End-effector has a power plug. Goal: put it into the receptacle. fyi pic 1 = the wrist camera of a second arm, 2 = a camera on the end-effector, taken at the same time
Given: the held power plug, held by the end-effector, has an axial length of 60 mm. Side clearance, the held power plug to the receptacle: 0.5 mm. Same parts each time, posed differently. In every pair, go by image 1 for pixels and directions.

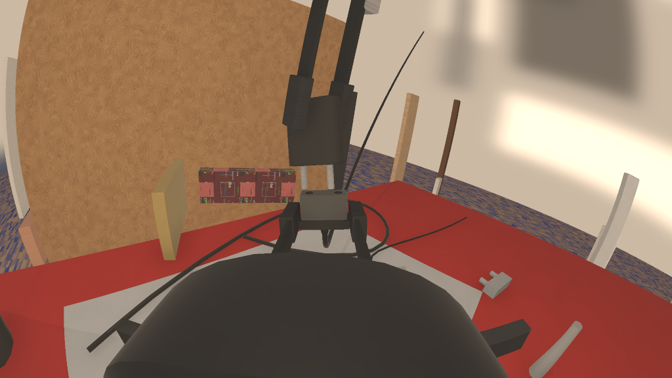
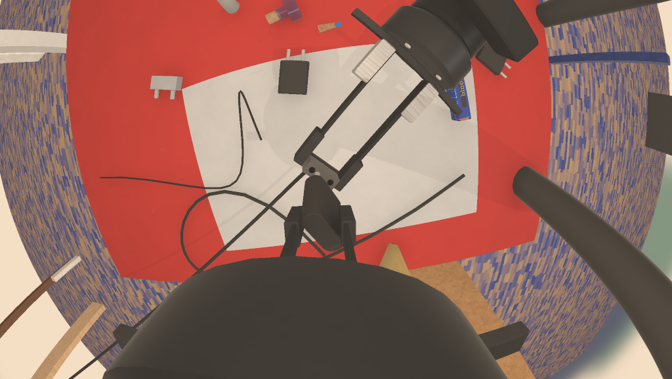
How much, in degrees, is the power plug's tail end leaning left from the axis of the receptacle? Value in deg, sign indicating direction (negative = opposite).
2
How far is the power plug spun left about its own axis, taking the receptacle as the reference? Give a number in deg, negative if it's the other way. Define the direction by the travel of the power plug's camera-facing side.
21
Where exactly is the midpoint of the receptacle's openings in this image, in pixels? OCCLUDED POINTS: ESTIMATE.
(323, 192)
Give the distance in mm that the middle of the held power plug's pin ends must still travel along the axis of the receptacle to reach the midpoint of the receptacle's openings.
2 mm

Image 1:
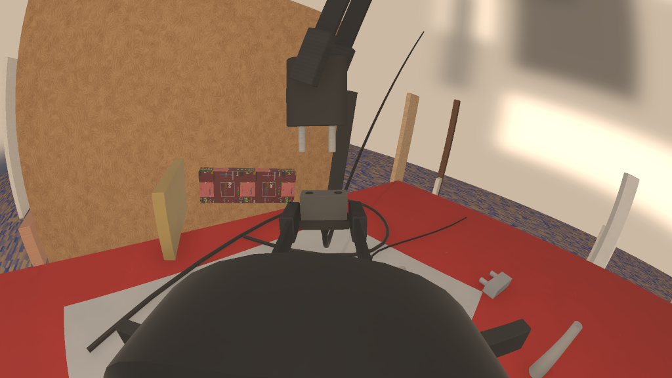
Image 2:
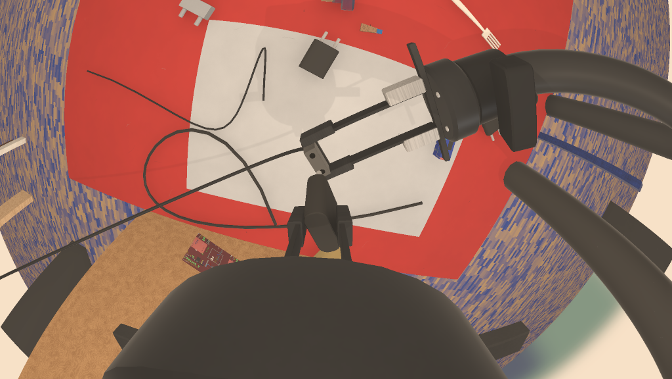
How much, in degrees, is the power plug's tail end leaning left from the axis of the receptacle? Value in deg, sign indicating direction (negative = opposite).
-1
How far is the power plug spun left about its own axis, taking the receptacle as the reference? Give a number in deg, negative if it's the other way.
8
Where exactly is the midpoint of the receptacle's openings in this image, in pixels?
(323, 192)
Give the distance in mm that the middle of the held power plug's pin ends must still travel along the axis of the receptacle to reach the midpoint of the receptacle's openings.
27 mm

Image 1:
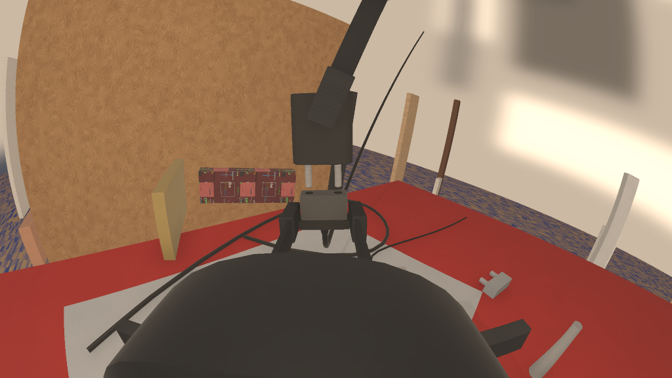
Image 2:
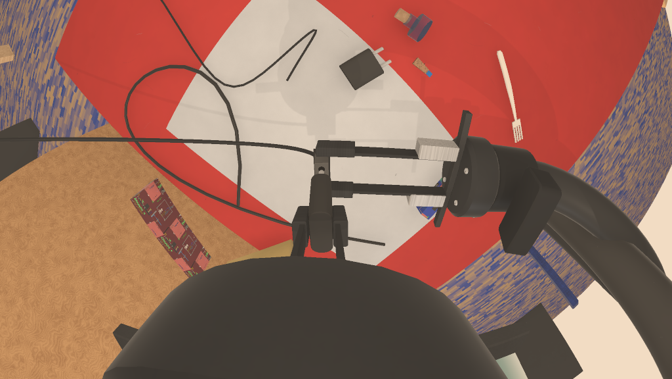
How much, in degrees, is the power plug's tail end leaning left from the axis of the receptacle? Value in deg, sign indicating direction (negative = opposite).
0
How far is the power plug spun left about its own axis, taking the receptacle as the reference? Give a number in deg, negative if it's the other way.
0
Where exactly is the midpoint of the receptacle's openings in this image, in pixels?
(323, 192)
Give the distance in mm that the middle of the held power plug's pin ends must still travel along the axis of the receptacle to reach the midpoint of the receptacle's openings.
4 mm

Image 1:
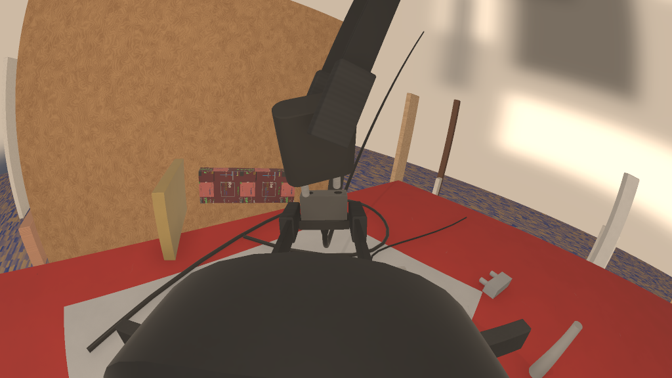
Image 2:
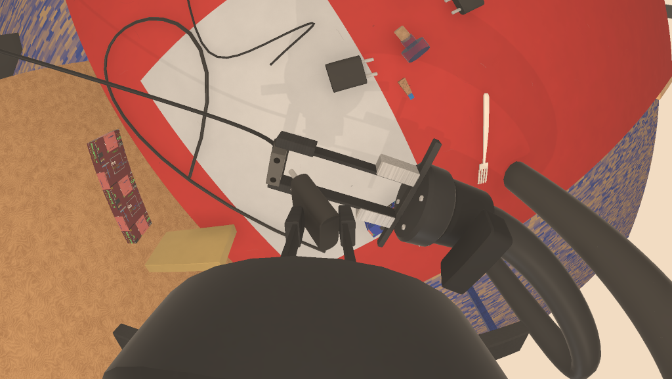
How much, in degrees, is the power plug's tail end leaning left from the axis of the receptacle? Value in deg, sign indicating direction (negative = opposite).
2
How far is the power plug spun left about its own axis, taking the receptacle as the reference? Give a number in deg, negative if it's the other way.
-17
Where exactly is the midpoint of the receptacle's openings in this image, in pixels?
(323, 192)
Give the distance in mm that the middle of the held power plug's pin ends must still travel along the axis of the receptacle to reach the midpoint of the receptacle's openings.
7 mm
